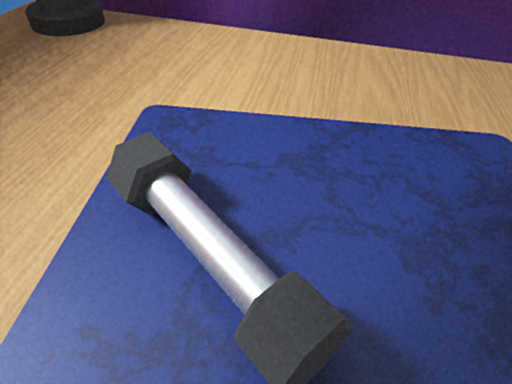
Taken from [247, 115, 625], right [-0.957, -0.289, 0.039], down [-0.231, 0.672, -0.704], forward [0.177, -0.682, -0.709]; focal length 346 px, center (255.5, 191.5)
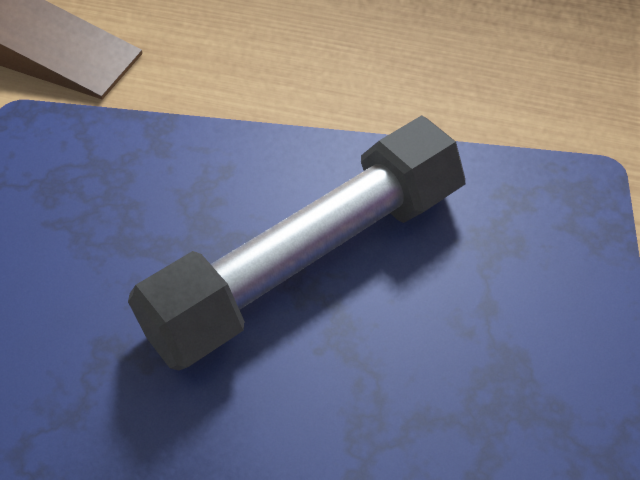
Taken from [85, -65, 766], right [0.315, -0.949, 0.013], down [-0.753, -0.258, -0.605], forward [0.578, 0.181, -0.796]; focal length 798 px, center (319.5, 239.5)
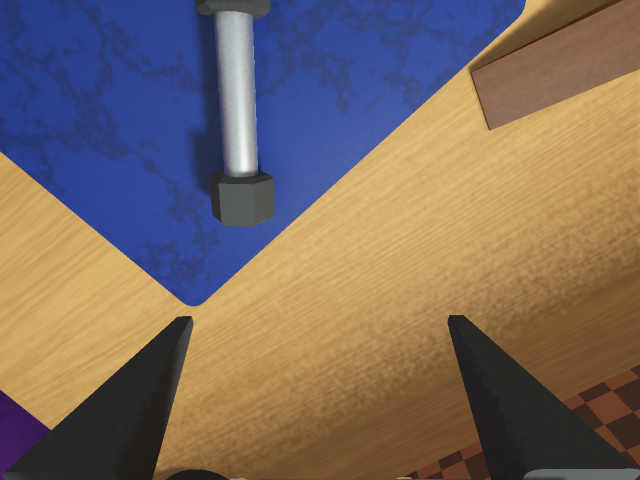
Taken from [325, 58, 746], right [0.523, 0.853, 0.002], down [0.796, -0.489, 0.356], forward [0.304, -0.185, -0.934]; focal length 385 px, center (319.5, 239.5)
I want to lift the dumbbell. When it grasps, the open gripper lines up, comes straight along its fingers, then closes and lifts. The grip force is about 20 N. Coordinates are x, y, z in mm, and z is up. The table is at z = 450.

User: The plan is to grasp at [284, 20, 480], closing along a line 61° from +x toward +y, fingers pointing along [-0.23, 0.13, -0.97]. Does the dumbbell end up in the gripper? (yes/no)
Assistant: no
